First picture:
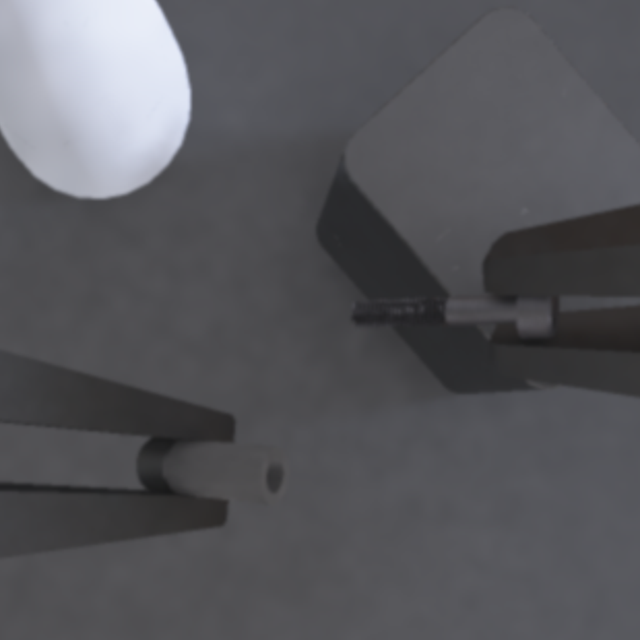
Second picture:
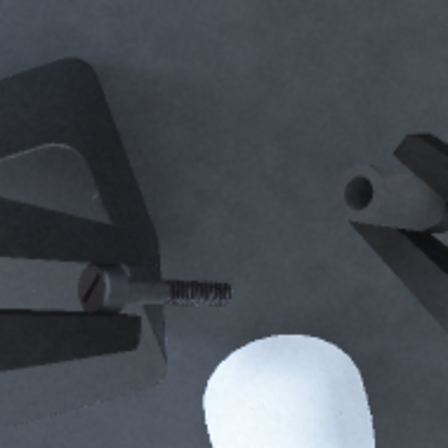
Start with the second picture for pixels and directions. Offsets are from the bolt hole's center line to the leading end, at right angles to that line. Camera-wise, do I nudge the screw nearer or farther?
nearer
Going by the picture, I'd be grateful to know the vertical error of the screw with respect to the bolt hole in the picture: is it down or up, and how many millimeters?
Down, 19 mm
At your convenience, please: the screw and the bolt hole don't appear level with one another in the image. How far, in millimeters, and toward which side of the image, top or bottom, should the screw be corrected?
Toward the top, 19 mm
